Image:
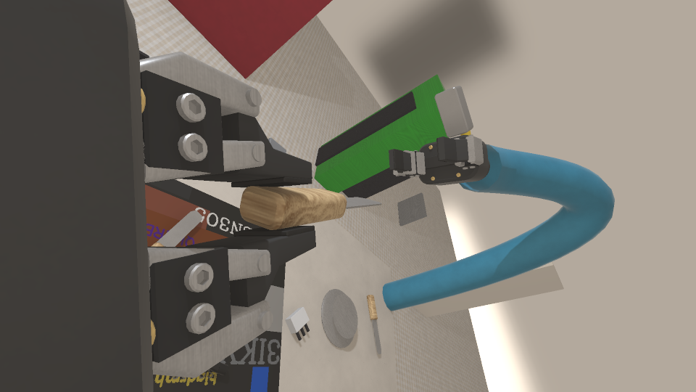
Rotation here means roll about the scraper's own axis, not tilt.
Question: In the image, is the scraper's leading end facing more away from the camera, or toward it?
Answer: away

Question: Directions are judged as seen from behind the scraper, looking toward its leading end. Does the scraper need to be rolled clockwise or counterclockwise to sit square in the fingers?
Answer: counterclockwise

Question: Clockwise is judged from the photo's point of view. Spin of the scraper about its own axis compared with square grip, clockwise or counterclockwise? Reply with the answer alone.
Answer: clockwise

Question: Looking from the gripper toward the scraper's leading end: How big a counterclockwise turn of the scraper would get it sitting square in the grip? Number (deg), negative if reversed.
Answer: 18
